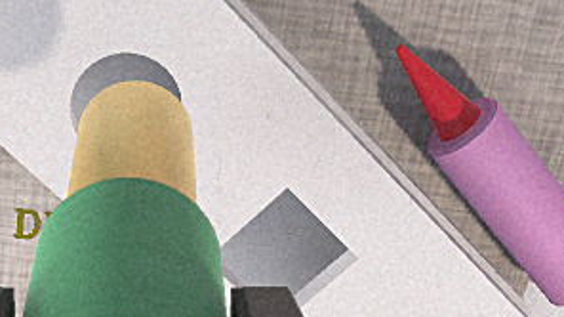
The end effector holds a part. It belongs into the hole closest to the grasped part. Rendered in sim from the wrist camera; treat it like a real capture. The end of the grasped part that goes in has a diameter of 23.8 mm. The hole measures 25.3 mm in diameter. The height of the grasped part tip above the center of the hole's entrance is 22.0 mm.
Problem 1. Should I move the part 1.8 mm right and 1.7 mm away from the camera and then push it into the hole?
No. That move goes the wrong way. Shift the part 1.8 mm left and 1.7 mm away from the camera. Then guide it straight in.
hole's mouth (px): (126, 109)
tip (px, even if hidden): (135, 134)
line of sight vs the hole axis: 18 degrees
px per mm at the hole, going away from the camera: 4.4
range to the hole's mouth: 27.1 cm
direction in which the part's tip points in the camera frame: [0.03, -0.53, 0.85]
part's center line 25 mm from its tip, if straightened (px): (136, 179)
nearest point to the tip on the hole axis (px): (126, 143)
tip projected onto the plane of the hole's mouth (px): (134, 101)
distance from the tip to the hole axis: 2.5 mm
